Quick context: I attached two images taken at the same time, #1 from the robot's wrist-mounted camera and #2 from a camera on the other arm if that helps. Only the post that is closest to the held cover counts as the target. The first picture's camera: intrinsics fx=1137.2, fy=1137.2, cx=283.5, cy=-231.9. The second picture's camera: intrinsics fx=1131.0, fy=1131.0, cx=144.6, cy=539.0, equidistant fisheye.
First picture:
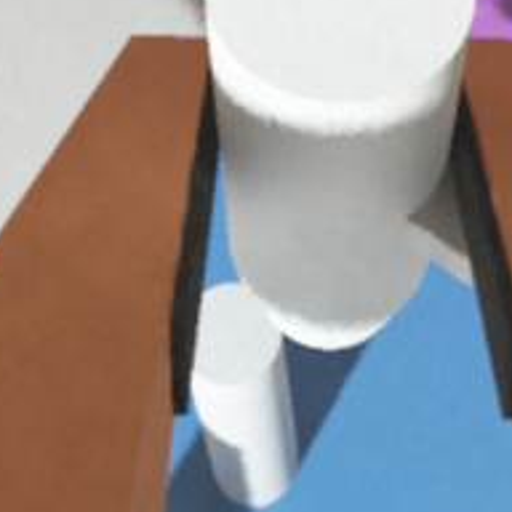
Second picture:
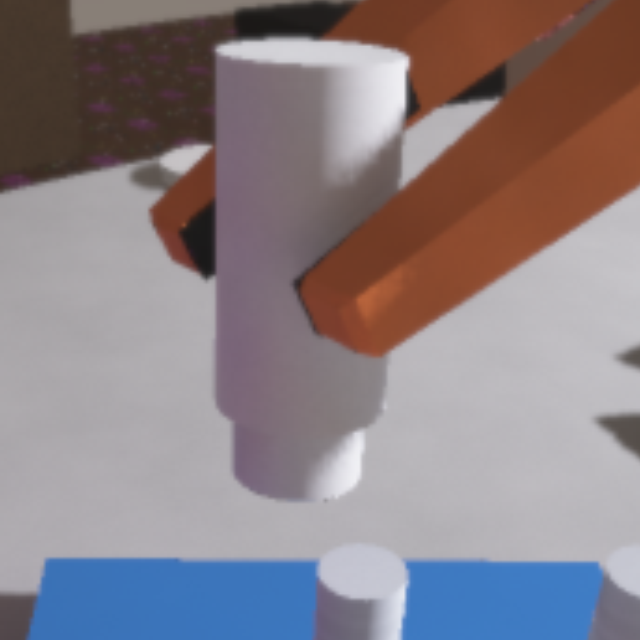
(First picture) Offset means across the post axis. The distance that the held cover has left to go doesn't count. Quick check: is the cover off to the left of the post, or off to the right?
It's off to the right.
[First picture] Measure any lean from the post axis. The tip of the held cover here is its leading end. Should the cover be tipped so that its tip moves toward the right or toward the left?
Its tip should move toward the right.
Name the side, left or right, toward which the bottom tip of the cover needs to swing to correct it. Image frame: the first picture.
right
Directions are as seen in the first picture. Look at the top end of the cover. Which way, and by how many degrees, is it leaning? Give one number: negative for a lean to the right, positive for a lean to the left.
-2°
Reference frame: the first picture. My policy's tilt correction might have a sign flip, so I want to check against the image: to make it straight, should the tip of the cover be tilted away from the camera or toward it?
The tip should be tilted toward the camera.
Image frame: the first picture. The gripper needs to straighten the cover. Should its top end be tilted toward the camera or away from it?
away
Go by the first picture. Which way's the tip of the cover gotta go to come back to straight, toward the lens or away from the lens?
Toward
